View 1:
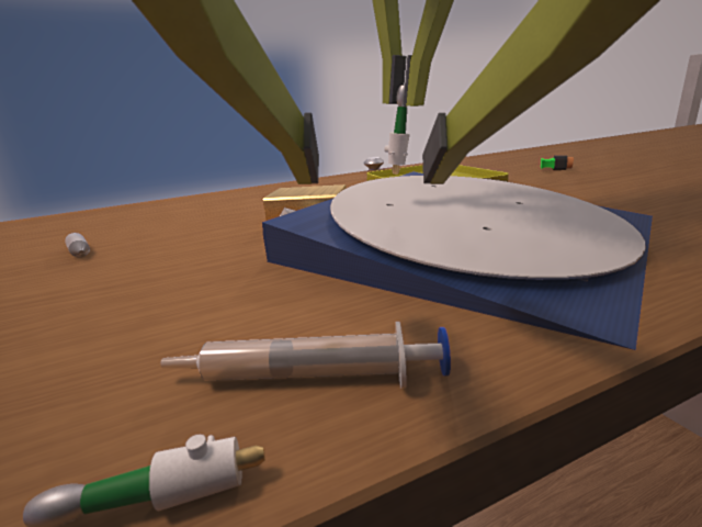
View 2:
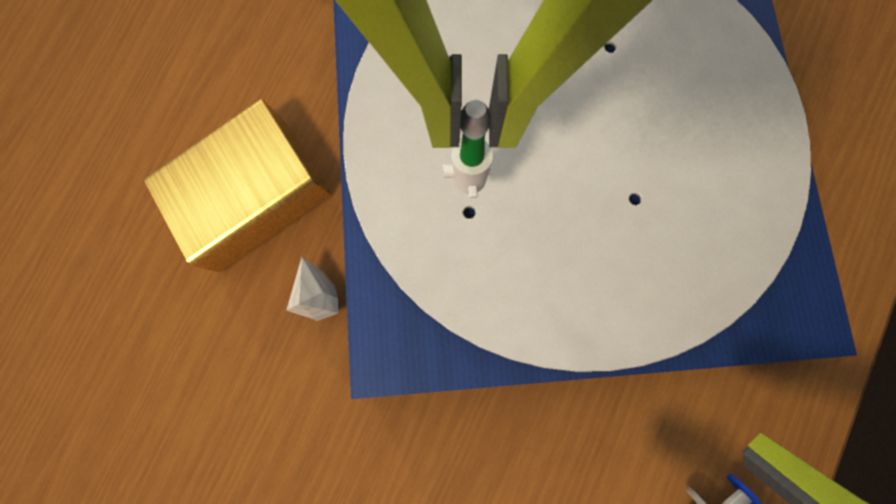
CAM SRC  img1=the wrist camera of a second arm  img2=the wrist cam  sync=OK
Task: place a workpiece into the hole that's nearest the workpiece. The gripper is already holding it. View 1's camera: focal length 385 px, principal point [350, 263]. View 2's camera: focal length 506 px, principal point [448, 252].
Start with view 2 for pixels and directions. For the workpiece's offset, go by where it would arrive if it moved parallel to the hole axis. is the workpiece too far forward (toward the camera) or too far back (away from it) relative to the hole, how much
too far back, 4.0 mm
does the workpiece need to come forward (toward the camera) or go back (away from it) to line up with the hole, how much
forward, 4.0 mm
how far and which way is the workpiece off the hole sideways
1.3 mm left
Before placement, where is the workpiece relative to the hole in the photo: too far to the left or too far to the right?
It's too far to the left.
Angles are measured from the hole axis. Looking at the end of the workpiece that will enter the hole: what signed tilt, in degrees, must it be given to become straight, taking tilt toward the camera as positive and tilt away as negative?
-3°
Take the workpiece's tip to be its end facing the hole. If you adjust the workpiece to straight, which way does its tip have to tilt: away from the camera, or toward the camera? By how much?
Away from the camera, 3 degrees
